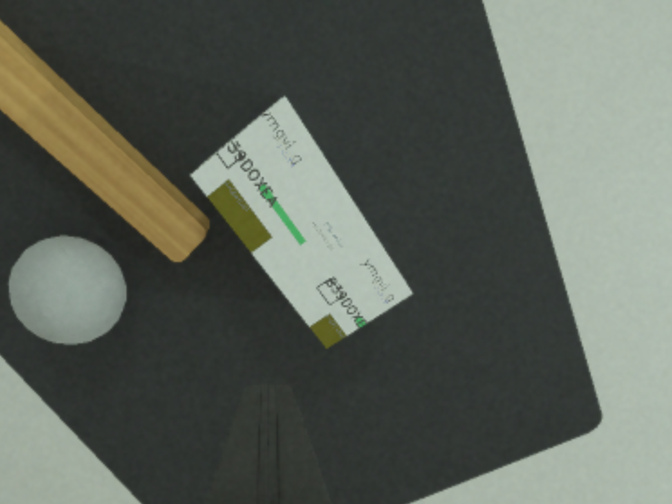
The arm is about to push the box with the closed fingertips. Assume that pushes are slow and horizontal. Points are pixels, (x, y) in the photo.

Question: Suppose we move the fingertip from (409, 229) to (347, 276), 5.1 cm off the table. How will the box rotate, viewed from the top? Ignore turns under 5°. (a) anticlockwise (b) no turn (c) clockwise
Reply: c
